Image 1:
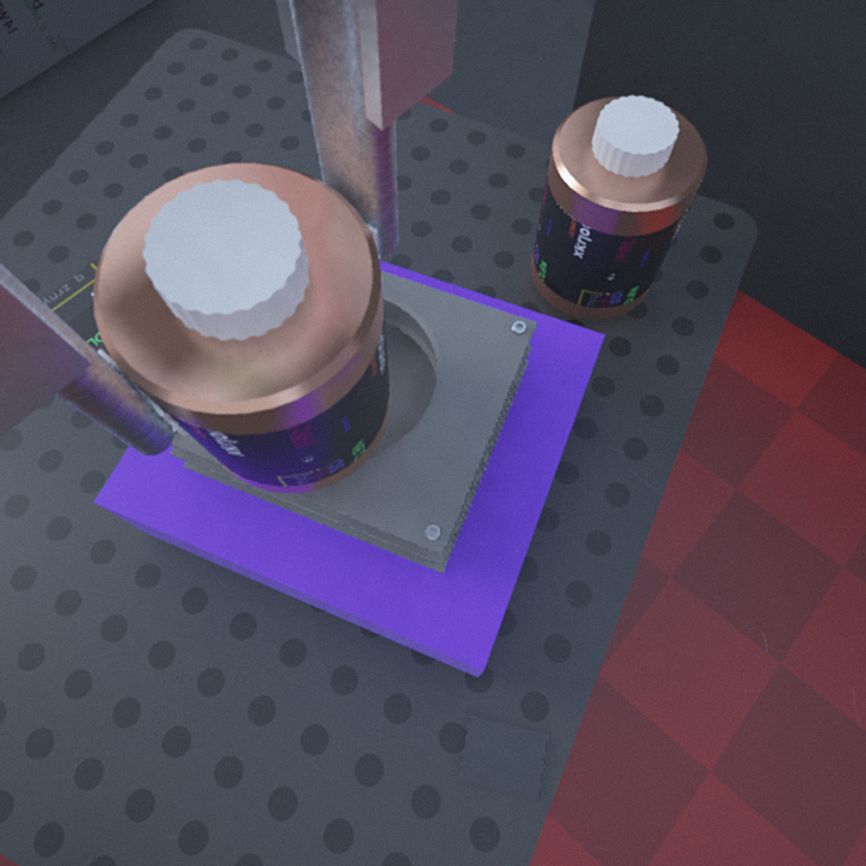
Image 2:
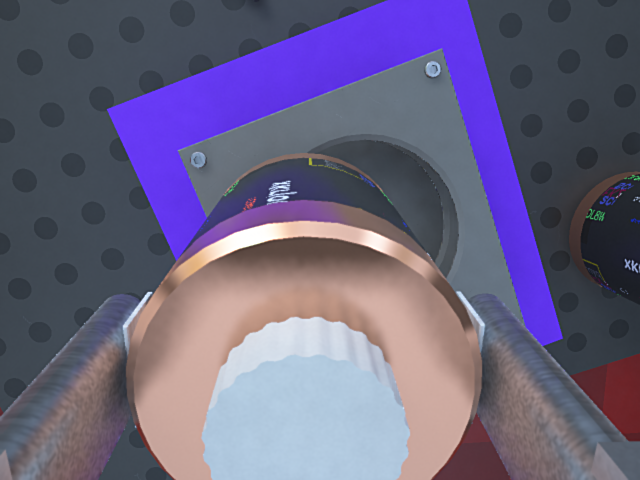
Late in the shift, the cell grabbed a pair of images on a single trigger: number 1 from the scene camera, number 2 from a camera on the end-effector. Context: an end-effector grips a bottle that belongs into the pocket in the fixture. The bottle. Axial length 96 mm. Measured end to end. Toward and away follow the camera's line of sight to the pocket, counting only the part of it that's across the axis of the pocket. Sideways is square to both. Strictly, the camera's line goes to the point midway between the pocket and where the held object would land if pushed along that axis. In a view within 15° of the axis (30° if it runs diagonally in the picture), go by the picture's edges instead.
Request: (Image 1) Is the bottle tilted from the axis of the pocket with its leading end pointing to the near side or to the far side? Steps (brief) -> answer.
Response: Leading end at (297, 403)
50 mm back along its center line: (267, 340)
If it were straight, that would be at (258, 325)
The difference has a component of 16.9 px to the near side
At about 3.03 px/mm, that's 16.9 / 3.03 = 5.6 mm
Its rear end leans asin(5.6 / 50) = 6° that way, so its leading end points to the far side
Answer: far side
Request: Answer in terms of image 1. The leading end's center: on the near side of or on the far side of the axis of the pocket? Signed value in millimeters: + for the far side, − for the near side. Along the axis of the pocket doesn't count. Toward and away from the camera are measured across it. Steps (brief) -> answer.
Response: Image 1: leading end at (297, 403), pocket at (342, 370)
Image 2: leading end at (305, 247), pocket at (364, 238)
Let g be the gap along the axis, d the offset away from image 1's camera, and s the offset to the right in image 1
s ≈ -19.2 mm
In image 1 it looks -6.4 mm out along the axis: 0.5 g + 0.86 d + 0.07 s = -6.4
In image 2 it looks -9.8 mm out along the axis: 0.25 g - 0.46 d + 0.85 s = -9.8
Solving: g = 7.4 mm, d = -10.2 mm
Answer: -10.2
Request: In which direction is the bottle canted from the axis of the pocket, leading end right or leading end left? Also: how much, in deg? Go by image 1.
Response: left, 1 deg
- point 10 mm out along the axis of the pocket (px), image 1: (338, 357)
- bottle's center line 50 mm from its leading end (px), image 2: (305, 313)
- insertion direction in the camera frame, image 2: [-0.06, -0.20, 0.98]
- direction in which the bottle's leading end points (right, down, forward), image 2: [-0.03, -0.31, 0.95]
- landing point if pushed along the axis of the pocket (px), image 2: (304, 243)
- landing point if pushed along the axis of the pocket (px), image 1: (301, 412)
